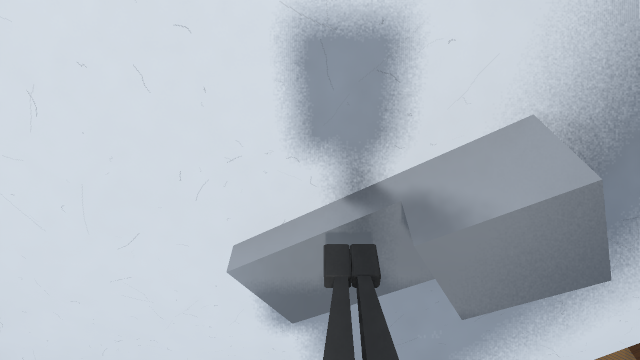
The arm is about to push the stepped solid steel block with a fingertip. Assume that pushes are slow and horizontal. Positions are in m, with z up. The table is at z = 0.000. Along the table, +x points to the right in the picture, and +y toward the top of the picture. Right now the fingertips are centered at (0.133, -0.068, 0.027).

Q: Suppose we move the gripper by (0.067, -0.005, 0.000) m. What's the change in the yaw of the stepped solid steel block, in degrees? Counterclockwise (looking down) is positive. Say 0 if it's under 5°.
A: -19

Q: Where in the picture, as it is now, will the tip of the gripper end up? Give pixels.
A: (519, 257)

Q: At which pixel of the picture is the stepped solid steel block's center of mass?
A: (423, 240)

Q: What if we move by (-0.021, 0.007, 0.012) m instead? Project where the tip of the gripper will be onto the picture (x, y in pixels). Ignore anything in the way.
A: (291, 264)

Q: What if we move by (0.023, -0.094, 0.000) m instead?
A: (380, 357)

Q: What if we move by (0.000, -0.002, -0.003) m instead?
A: (348, 247)
